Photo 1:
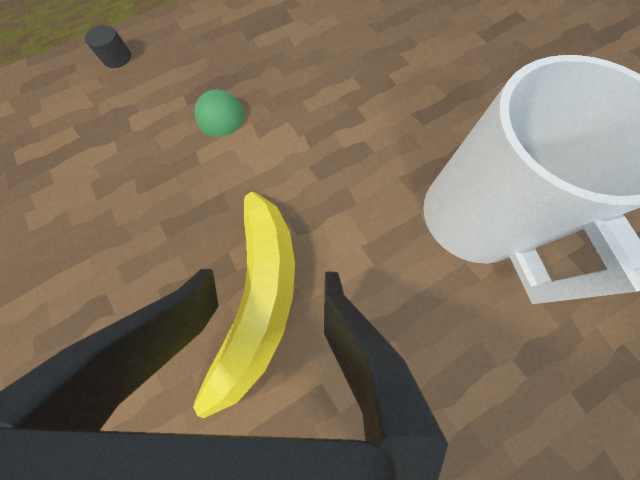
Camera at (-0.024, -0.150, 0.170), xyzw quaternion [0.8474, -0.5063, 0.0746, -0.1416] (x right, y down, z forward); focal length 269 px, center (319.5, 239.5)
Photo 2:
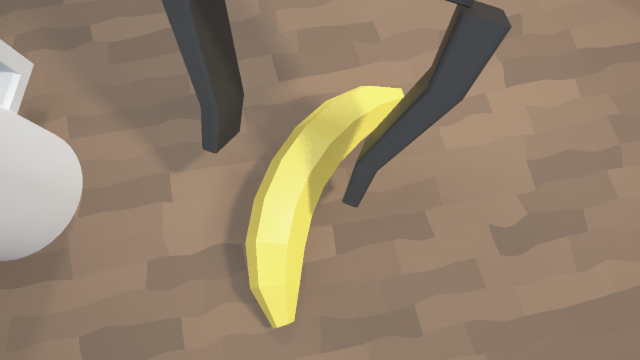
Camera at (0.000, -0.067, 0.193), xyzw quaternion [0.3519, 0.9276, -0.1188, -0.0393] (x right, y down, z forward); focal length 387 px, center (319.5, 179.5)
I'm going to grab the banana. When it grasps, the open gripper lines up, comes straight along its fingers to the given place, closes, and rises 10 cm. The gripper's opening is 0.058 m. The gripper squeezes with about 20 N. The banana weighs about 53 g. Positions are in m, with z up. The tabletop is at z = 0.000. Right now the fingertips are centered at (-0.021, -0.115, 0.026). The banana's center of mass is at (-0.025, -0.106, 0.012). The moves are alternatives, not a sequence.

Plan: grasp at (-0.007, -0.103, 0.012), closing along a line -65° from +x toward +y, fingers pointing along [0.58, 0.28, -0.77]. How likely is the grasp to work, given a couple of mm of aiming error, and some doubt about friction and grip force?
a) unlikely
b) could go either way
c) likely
c

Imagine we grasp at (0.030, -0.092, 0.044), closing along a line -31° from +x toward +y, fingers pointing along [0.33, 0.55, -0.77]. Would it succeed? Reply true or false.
false

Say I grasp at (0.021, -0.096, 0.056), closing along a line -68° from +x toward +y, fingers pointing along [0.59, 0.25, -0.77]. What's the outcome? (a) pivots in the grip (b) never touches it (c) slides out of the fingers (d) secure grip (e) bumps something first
b

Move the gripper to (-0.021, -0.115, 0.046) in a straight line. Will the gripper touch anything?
No

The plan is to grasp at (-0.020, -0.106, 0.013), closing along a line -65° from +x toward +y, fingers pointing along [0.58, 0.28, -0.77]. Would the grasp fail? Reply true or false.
false

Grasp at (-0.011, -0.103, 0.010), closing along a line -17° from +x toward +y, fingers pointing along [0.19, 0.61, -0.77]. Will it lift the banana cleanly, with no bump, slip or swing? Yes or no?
No
